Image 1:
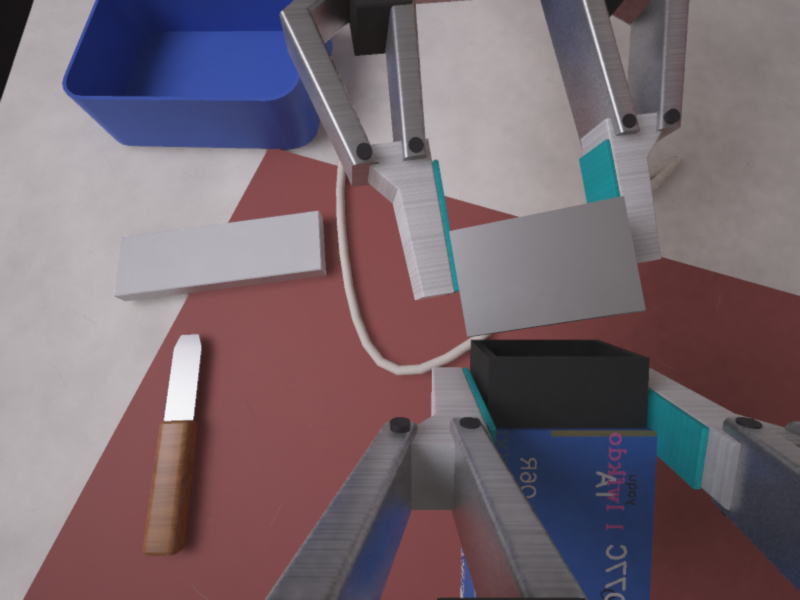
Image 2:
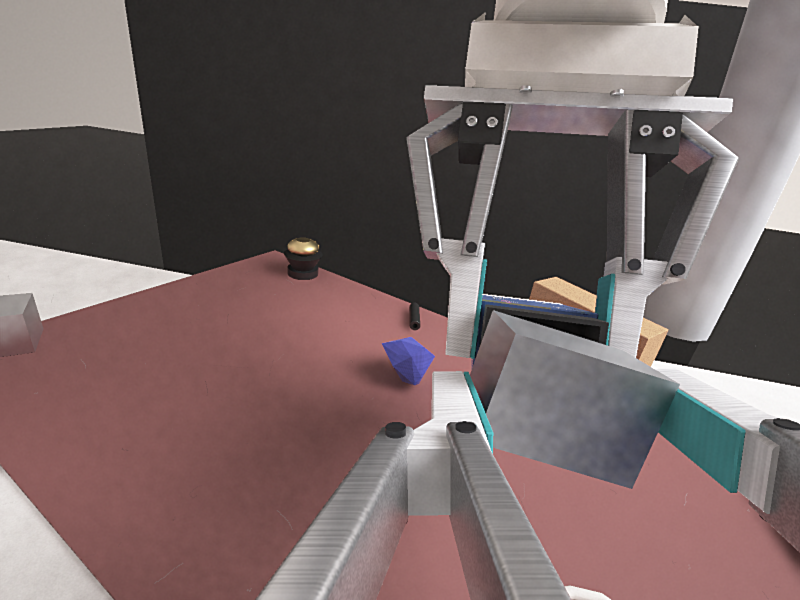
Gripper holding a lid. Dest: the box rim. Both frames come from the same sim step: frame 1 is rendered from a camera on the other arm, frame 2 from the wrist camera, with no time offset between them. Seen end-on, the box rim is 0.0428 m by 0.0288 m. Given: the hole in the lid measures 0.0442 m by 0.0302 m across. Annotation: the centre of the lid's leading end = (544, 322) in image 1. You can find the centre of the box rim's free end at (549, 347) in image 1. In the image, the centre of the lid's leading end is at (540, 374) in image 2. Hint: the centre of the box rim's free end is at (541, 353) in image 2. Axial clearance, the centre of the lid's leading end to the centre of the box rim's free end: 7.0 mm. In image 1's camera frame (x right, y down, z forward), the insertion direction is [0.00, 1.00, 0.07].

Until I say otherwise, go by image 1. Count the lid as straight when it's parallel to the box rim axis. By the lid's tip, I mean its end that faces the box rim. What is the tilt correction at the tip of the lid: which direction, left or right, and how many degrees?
Left, 11°
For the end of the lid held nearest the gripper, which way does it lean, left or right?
left
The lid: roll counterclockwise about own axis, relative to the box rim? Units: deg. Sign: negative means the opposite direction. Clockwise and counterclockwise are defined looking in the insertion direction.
-11
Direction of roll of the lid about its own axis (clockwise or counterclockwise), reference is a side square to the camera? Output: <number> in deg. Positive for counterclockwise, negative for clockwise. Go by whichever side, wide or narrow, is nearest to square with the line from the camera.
7
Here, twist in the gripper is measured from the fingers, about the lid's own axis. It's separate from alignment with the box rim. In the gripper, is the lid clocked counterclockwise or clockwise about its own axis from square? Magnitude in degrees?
Clockwise, 18°
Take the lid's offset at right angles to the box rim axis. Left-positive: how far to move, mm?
-1.7 mm
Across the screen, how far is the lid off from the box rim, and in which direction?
1.7 mm to the left
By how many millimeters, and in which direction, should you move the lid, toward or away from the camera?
5.9 mm toward the camera
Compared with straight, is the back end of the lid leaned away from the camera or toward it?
Away from the camera
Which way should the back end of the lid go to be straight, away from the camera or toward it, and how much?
Toward the camera, 3 degrees.
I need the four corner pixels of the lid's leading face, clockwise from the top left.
(471, 330), (609, 309), (645, 310), (467, 337)
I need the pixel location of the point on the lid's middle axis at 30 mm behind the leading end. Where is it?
(527, 228)
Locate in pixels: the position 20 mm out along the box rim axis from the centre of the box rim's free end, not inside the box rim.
(551, 281)
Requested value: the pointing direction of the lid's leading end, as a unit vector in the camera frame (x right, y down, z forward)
[0.16, 0.99, -0.04]
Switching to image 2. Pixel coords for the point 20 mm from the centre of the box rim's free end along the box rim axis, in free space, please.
(551, 364)
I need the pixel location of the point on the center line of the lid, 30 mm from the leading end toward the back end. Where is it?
(574, 412)
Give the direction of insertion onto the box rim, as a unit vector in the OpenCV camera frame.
[0.17, -0.04, 0.98]
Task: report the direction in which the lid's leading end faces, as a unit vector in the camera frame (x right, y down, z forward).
[0.02, -0.18, 0.98]
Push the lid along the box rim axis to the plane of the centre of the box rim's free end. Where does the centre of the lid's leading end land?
(537, 369)
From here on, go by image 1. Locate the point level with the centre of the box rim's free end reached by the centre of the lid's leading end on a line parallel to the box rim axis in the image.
(544, 344)
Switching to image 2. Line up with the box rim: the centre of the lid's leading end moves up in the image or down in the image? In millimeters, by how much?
Up, 6.0 mm
